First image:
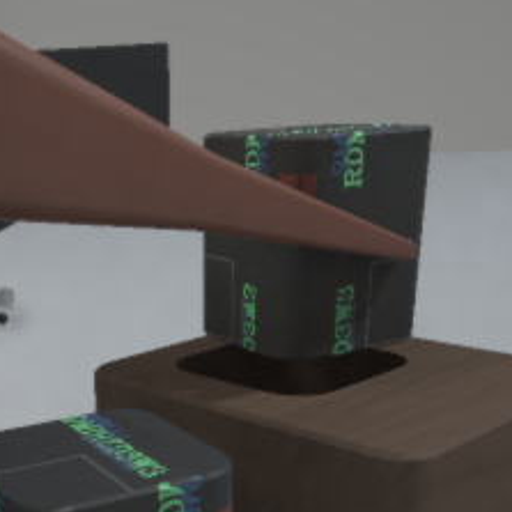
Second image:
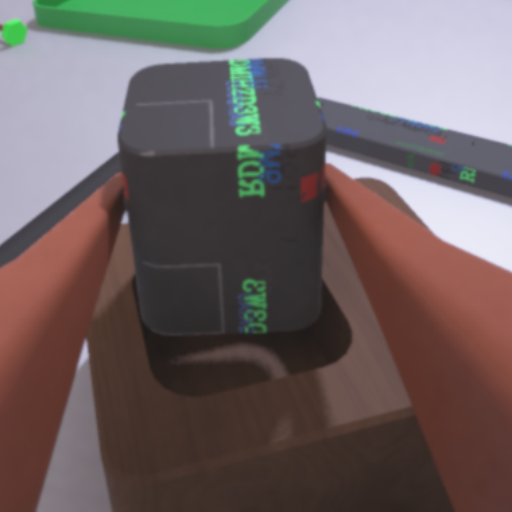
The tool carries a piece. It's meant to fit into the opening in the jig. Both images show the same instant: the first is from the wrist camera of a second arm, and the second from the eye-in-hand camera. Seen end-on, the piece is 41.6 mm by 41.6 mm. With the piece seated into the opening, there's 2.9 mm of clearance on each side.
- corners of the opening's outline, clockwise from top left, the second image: (126, 261), (292, 227), (369, 356), (158, 407)
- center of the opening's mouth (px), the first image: (289, 361)
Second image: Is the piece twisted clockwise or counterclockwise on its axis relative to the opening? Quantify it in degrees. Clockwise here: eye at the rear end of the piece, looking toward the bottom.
14° clockwise
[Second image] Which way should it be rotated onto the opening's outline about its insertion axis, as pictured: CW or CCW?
CCW
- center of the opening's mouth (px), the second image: (235, 304)
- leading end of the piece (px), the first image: (304, 334)
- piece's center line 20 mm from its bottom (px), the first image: (308, 254)
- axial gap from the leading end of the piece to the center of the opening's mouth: 0.58 cm
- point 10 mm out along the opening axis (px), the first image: (291, 322)
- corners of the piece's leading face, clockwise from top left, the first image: (195, 331), (317, 310), (421, 338), (287, 364)
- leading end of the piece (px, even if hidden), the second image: (228, 271)
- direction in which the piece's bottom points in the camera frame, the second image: [0.07, 0.88, 0.47]
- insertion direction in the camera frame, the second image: [0.07, 0.88, 0.47]
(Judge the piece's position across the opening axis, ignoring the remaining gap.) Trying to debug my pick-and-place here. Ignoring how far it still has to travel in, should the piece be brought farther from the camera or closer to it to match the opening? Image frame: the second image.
Closer
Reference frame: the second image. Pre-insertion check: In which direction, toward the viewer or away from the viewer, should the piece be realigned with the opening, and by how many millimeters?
Toward the viewer, 5.3 mm
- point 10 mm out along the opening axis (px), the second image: (233, 272)
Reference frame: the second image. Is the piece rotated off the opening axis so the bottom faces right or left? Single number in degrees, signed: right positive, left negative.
0
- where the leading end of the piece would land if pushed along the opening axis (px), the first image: (303, 357)
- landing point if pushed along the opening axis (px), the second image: (229, 289)
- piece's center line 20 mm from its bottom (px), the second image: (224, 205)
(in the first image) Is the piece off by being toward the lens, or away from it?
Away from the lens, 4.3 mm.
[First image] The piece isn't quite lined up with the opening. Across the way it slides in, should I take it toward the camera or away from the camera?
toward
